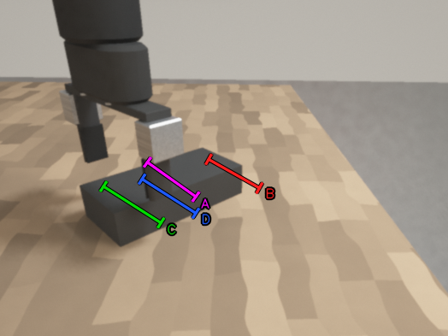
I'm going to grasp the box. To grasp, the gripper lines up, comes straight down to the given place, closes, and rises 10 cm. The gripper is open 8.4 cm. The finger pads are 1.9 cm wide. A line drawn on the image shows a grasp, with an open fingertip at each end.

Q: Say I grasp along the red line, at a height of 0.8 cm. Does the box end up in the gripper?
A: No.
